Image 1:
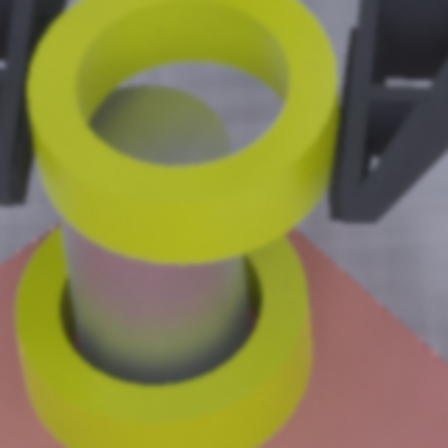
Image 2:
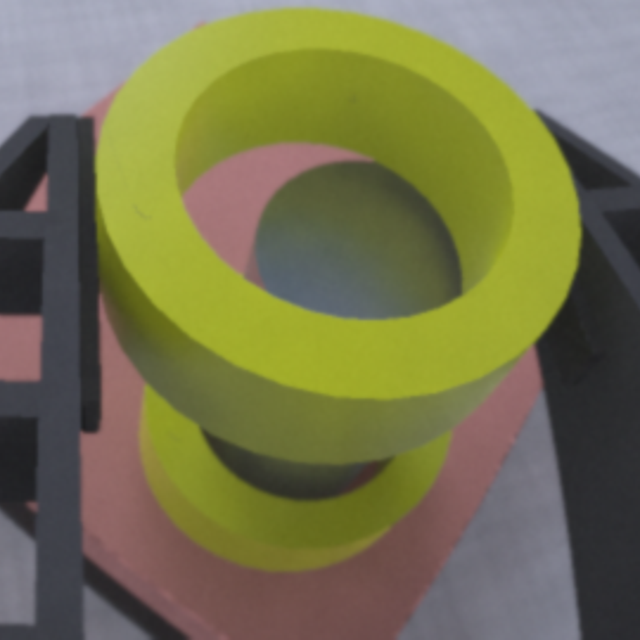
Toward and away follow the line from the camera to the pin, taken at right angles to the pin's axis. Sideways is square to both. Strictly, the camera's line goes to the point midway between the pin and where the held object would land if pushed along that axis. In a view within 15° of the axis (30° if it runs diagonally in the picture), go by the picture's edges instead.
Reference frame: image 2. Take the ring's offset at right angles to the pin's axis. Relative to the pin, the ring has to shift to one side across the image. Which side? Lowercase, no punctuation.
right

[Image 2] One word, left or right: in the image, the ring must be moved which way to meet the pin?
right

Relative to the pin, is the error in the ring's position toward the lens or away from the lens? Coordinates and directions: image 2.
Toward the lens

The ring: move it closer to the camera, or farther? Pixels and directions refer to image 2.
Farther
